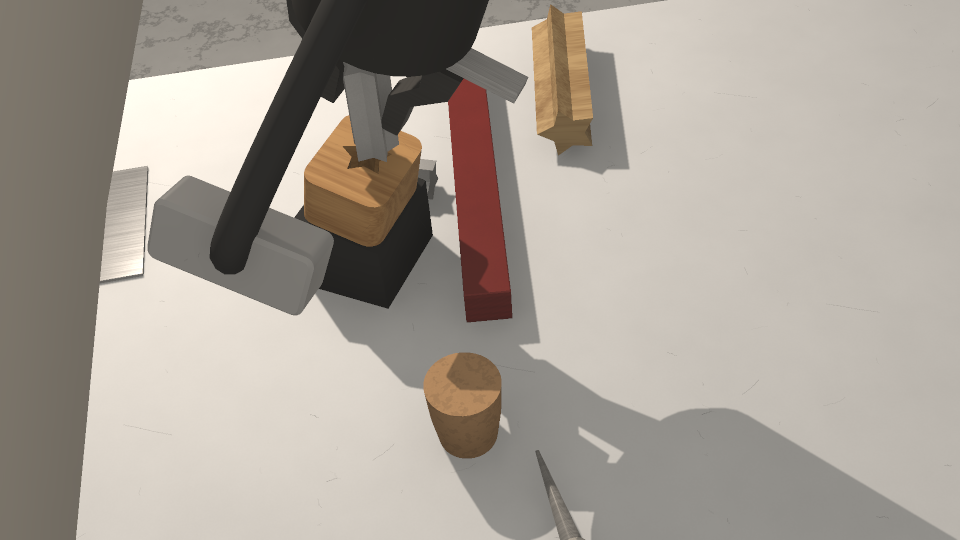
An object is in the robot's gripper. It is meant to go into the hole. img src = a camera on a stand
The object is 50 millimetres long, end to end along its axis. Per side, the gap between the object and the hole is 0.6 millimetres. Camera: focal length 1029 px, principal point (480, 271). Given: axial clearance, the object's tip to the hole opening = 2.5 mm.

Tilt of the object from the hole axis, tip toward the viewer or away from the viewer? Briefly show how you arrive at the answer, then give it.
If it were straight, the object would be seen about 44° from end-on
It's seen about 50° from end-on
Its rear end leans 50 - 44 = 6° away from the viewer, so its tip points toward the viewer
Final answer: toward

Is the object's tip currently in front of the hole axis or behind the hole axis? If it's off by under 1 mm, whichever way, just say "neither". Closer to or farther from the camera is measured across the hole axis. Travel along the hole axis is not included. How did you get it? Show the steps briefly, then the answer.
Tip at (375, 148), hole at (366, 155)
Gap along the axis ≈ 2.5 mm
Pushed straight in, it lands at (375, 152)
Its miss has a component of 4.3 px away from the viewer
Scale that way ≈ 1.51 px/mm
Offset = 4.3 / 1.51 = 2.8 mm
Final answer: behind

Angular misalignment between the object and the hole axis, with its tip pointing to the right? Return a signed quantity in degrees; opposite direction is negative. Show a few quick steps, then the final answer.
Tip at (375, 148)
30 mm back along its center line: (367, 99)
If it were straight, that would be at (379, 103)
The difference has a component of 11.9 px to the left
At about 2.2 px/mm, that's 11.9 / 2.2 = 5.4 mm
Its rear end leans asin(5.4 / 30) = 10° that way, so its tip points to the right
Final answer: 10

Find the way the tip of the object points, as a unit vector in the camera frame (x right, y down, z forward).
[0.04, 0.67, 0.74]
